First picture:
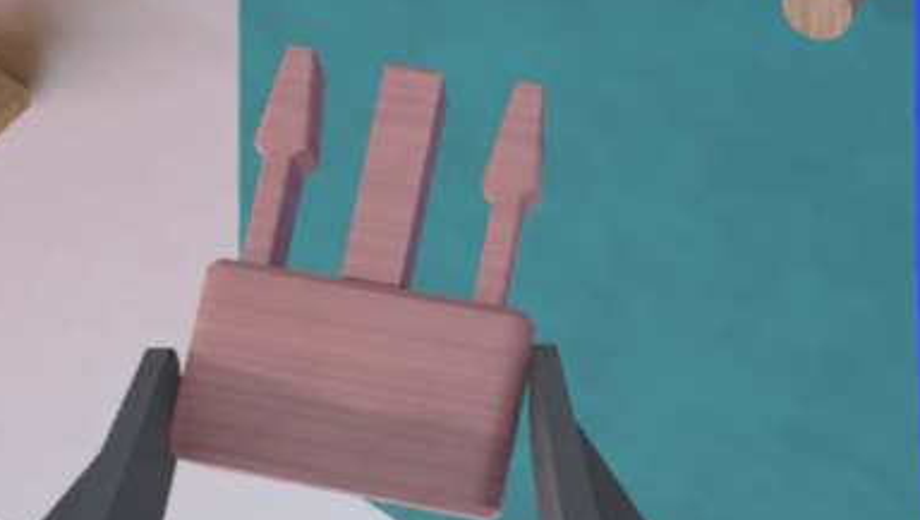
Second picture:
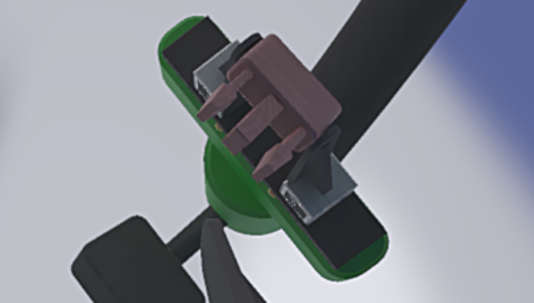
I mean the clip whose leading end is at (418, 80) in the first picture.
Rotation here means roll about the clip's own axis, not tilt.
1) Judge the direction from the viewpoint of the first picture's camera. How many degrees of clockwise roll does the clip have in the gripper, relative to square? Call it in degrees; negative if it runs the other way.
-5

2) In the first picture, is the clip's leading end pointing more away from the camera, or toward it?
Away

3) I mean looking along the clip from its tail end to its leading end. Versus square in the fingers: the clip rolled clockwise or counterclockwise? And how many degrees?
5° counterclockwise
